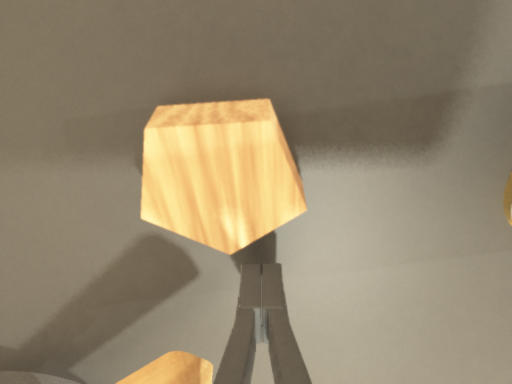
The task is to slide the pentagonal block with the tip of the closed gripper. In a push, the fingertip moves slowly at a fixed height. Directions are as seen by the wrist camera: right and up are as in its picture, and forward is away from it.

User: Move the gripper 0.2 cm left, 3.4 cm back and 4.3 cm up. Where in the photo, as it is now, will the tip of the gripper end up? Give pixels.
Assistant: (258, 176)

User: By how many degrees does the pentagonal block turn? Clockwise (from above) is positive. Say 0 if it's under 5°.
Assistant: -20
